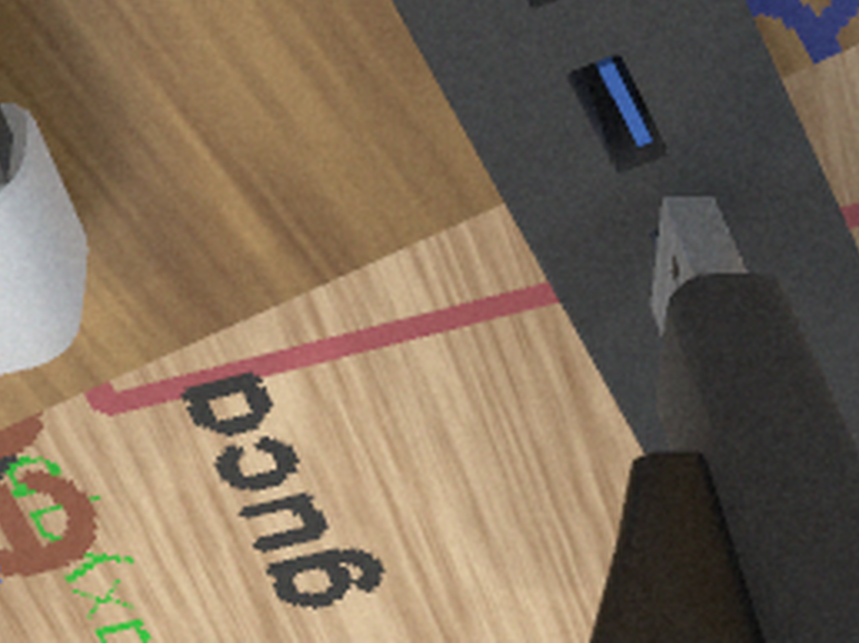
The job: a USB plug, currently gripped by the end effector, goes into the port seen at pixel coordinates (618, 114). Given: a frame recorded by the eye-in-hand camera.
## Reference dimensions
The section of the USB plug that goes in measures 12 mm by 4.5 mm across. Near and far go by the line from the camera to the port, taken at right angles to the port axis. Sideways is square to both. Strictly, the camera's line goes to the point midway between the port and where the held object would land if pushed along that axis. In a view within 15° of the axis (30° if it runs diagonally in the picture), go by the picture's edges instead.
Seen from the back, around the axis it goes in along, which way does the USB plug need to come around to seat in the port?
Counterclockwise
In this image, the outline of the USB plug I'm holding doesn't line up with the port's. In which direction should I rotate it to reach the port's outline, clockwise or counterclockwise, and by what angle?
Counterclockwise, 27°.
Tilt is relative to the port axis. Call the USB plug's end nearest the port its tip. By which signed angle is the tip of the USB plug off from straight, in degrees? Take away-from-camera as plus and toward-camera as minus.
+5°
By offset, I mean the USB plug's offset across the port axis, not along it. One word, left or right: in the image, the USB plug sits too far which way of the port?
right
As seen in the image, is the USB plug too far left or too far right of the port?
Too far right
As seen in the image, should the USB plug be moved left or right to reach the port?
Left
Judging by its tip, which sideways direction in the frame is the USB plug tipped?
Left
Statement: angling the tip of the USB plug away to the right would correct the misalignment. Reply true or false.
true
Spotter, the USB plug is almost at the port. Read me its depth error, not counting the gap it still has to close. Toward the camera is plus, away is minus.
-13.6 mm
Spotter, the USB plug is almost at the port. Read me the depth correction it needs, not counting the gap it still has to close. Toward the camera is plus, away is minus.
+13.6 mm
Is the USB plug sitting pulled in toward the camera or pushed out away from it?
Pushed out away from the camera, 13.6 mm.
